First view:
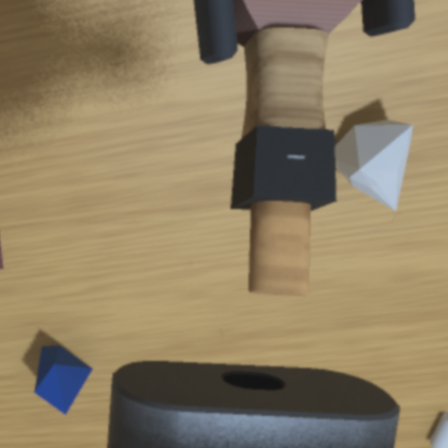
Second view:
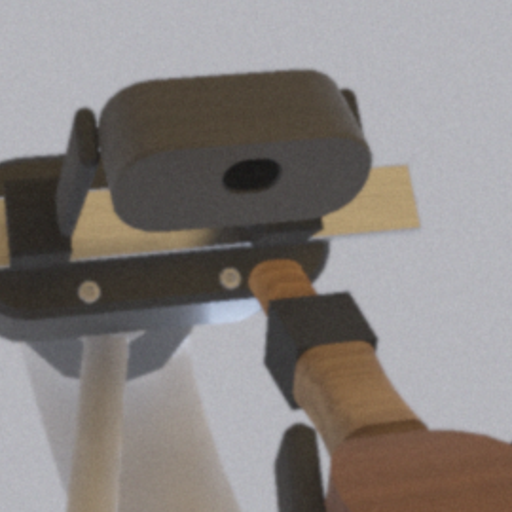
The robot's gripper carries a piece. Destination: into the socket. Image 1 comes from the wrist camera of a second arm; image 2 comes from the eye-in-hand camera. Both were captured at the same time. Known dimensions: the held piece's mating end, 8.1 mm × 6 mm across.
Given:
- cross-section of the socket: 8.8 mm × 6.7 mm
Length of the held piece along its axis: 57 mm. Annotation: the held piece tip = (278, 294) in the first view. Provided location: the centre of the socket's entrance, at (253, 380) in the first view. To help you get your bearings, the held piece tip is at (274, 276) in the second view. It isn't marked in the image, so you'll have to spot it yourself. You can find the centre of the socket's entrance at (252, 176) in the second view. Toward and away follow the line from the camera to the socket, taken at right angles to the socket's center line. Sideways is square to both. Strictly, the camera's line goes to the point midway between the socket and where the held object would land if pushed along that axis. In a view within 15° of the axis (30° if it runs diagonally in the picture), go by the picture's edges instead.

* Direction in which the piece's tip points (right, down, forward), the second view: [-0.15, -0.44, 0.88]
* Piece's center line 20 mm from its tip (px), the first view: (281, 154)

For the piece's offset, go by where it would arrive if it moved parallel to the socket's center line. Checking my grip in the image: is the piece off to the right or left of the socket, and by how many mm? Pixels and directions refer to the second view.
Left, 2.0 mm

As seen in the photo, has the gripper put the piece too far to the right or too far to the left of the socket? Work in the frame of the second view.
It has put it too far to the left.
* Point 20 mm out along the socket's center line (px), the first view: (267, 251)

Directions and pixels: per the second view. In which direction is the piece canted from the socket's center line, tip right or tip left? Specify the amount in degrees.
7 degrees left

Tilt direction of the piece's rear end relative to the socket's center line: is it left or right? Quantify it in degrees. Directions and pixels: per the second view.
7 degrees right
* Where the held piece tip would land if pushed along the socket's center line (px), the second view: (247, 202)

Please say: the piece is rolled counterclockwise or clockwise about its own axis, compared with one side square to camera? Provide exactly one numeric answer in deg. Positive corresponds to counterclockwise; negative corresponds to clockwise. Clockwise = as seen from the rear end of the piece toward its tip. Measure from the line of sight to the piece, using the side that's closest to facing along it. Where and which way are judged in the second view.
-29

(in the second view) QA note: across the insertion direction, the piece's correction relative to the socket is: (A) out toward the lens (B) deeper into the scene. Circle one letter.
A

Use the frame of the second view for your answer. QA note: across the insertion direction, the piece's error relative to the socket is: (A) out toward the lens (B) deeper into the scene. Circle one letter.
B

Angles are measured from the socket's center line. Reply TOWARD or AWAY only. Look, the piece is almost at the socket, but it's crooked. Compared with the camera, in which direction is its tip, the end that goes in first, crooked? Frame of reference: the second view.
AWAY

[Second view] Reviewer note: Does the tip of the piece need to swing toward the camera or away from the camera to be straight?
The tip needs to swing 15° toward the camera.
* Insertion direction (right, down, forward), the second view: [-0.13, -0.69, 0.72]
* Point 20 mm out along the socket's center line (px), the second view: (290, 277)
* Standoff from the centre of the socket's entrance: 15.1 mm
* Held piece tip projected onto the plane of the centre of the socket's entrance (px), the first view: (266, 395)

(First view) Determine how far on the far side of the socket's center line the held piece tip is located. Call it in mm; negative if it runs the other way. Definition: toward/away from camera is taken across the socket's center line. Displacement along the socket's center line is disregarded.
-5.4
